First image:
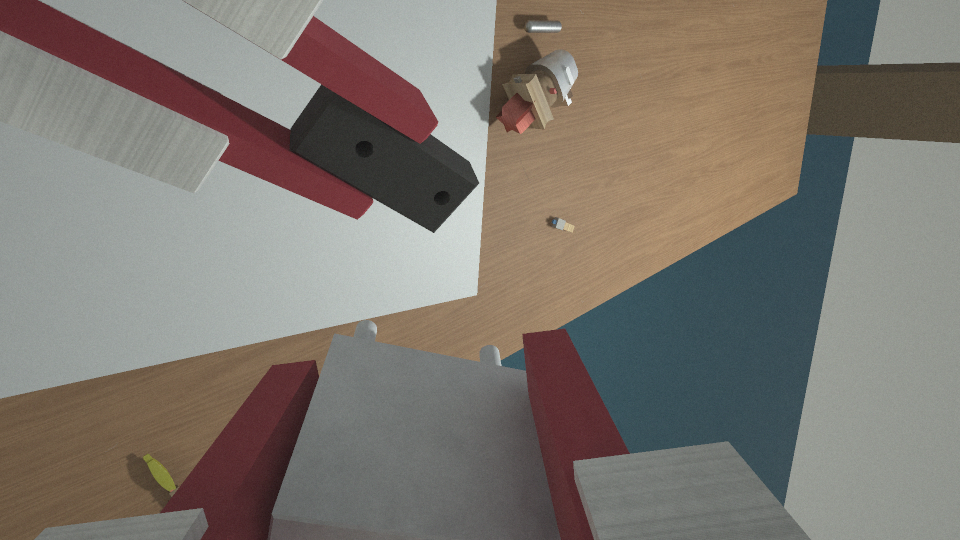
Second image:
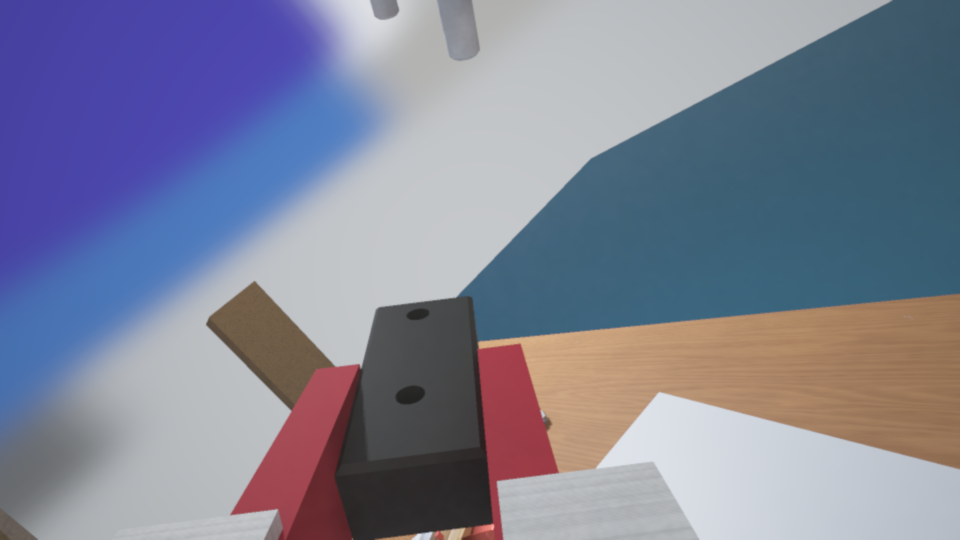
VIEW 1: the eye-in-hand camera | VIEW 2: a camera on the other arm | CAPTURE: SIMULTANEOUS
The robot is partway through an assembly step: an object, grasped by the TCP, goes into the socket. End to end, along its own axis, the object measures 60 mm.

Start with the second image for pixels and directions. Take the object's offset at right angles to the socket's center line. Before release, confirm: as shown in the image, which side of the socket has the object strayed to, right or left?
Right
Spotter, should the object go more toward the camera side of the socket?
Yes
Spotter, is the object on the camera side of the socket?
No
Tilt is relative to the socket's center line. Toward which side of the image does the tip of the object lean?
Right
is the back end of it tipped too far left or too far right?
left
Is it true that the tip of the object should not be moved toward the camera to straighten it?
No
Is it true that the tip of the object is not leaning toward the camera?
Yes
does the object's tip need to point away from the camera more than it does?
no
